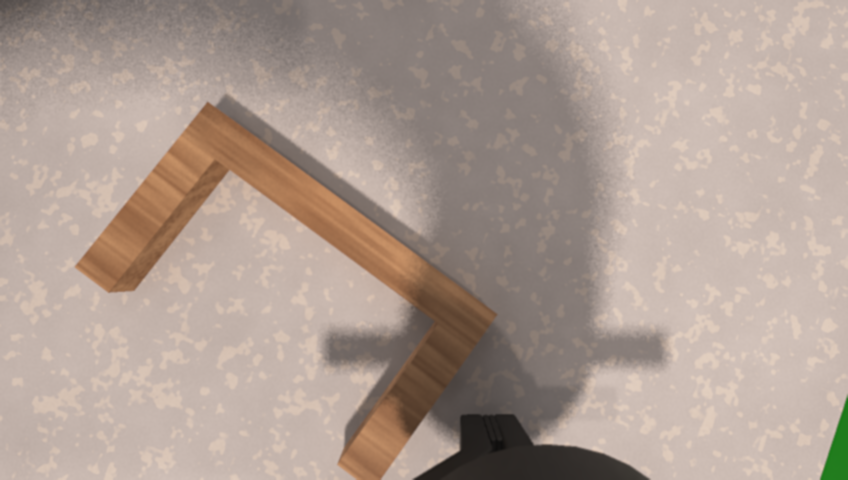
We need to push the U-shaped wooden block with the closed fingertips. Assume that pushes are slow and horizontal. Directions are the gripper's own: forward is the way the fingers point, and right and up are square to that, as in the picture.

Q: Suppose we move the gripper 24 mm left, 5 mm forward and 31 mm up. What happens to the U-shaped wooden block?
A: It slides along with almost no turn.

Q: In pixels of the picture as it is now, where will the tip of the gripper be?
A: (418, 341)

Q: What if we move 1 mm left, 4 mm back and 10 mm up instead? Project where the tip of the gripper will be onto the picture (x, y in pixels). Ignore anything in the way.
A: (487, 409)

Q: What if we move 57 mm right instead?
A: (651, 432)

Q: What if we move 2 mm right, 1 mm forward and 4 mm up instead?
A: (492, 420)
